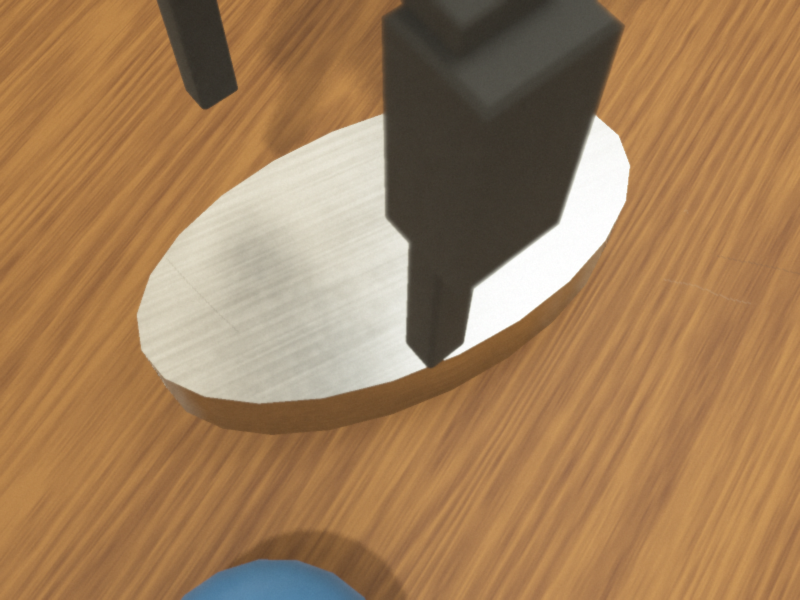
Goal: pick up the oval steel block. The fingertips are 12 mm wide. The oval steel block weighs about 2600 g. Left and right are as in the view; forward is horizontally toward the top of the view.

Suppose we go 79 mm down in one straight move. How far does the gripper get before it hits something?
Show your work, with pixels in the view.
Path of the gripper's tip: (317, 210) to (334, 326)
Height above the table: 73 mm to -6 mm
After 43 mm, a finger hits the oval steel block at (255, 173).
Answer: About 43 mm
